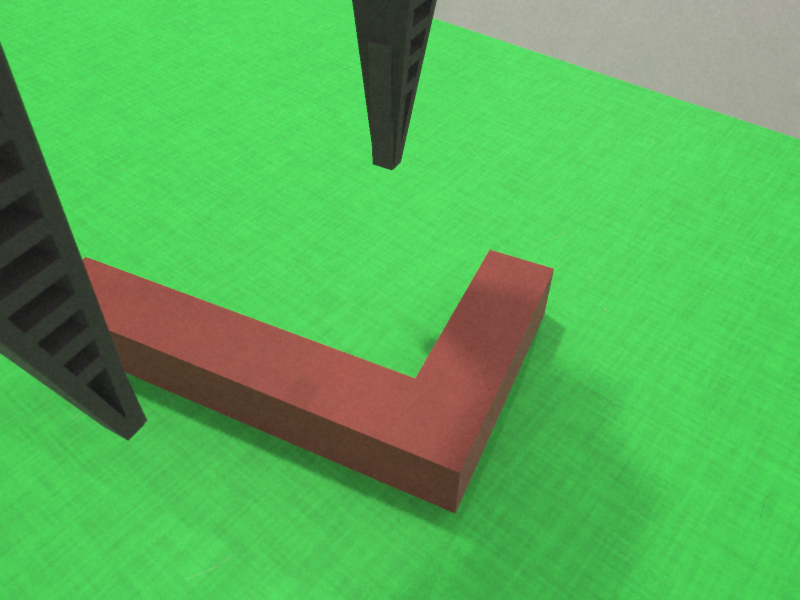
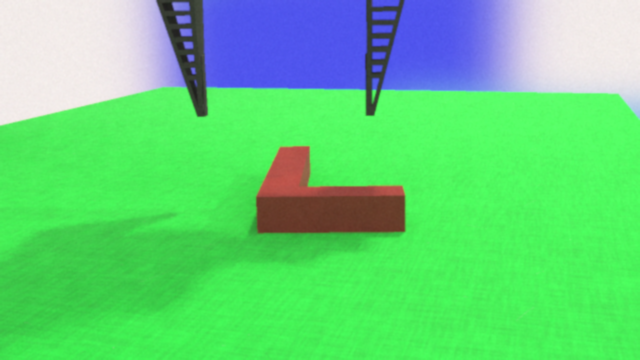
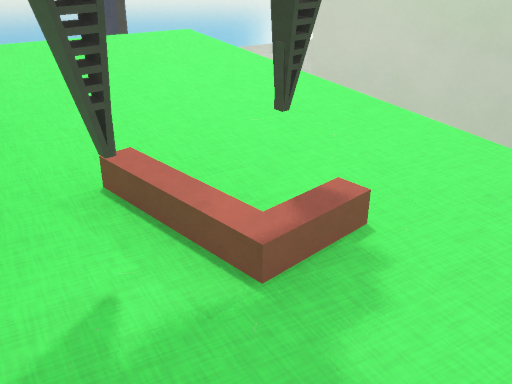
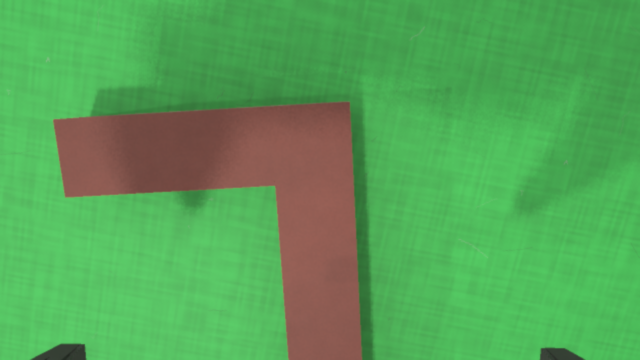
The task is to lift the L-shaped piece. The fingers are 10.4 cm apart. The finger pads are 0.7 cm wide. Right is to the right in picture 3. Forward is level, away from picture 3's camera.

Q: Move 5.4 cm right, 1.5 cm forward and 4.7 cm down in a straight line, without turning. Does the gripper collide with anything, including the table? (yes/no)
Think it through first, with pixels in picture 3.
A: Path of the gripper's tip: (204, 129) to (301, 198)
Height above the table: 6.1 cm to 1.4 cm
After 6.0 cm, a finger hits the L-shaped piece at (214, 217).
Answer: yes
